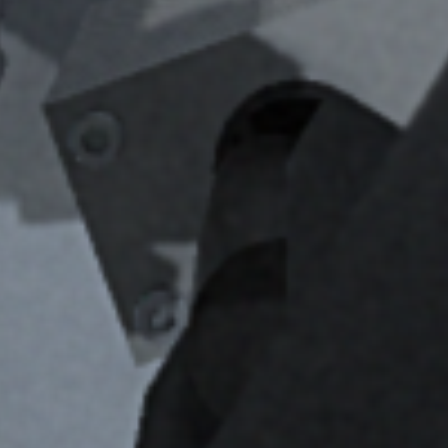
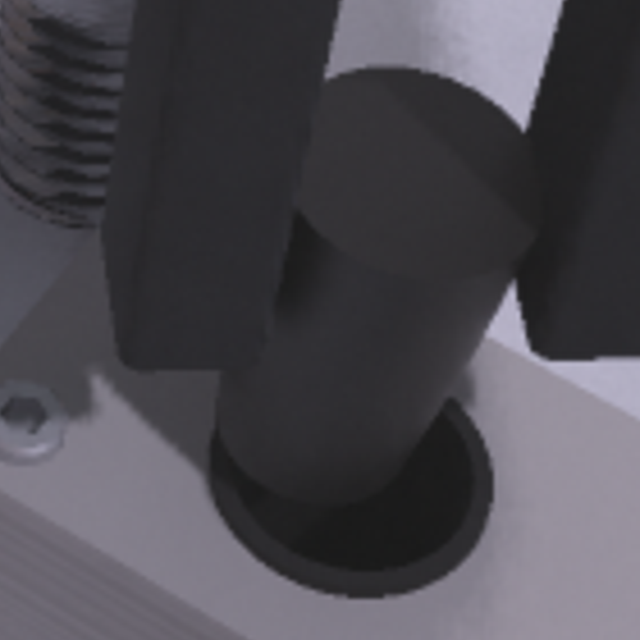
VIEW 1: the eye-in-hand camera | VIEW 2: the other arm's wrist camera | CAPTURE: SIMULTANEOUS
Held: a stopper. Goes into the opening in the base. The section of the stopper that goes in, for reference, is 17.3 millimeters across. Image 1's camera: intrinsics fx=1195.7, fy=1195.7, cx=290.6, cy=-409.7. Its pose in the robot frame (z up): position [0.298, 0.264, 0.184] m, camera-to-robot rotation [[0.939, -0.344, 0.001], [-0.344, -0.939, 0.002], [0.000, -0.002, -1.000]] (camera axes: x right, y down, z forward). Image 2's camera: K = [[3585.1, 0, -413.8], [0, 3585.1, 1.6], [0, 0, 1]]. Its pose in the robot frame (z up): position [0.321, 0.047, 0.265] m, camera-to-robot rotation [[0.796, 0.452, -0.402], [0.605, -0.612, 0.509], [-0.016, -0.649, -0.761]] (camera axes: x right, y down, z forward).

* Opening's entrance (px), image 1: (299,169)
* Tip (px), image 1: (272,196)
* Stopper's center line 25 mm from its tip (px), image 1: (281,306)
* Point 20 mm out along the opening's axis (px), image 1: (300,261)
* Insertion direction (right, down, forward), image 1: [0.00, 0.00, 1.00]
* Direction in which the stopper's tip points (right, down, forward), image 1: [-0.05, 0.07, 1.00]
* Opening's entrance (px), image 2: (351,466)
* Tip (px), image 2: (311,421)
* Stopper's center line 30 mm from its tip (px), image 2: (410,178)
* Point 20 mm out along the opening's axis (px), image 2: (393,310)
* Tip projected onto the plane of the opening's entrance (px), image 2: (305,445)
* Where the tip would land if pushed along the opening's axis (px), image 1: (272,183)

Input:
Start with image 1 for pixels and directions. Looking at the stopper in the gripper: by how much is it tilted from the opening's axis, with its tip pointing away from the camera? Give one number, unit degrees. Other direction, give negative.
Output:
4

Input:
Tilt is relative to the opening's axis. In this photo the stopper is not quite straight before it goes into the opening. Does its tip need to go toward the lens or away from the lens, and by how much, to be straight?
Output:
Toward the lens, 4°

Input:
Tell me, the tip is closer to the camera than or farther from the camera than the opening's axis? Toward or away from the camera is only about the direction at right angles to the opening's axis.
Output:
Farther

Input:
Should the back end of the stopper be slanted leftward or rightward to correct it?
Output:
It should be slanted leftward.

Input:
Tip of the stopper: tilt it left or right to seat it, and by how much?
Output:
Right by 3°

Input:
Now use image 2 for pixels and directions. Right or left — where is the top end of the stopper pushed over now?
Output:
It is pushed over to the right.
